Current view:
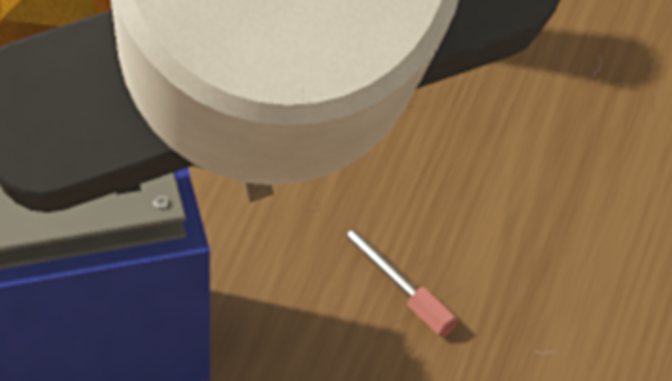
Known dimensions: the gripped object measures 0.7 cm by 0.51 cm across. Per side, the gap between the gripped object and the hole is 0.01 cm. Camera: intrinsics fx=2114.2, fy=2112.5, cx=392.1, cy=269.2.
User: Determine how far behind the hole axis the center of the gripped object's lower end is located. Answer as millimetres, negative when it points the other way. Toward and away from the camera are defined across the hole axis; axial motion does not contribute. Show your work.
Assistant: Tip at (259, 192), hole at (127, 185)
Gap along the axis ≈ 2.0 mm
Pushed straight in, it lands at (259, 197)
Its miss has a component of 12.2 px toward the viewer
Scale that way ≈ 2.89 px/mm
Offset = 12.2 / 2.89 = 4.2 mm
So: -4.2
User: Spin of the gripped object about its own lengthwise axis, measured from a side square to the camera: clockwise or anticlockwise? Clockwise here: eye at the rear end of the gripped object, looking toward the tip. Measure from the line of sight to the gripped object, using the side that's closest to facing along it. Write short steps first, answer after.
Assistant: Across its tip, its midline runs from (248, 196) to (269, 188)
Square to the camera, that would run from (248, 194) to (270, 190)
So it's rolled about 9° anticlockwise
So: Anticlockwise
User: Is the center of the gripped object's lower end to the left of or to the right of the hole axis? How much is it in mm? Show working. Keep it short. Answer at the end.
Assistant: Tip at (259, 192), hole at (127, 185)
Gap along the axis ≈ 2.0 mm
Pushed straight in, it lands at (259, 197)
Its miss has a component of 131.1 px to the right
Scale that way ≈ 3.66 px/mm
Offset = 131.1 / 3.66 = 35.8 mm
So: Right, 35.8 mm
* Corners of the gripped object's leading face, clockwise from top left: (246, 190), (267, 183), (272, 194), (251, 202)
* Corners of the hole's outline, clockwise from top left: (112, 180), (138, 175), (142, 190), (116, 195)
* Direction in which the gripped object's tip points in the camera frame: [0.06, 0.51, 0.86]
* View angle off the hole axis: 38 degrees
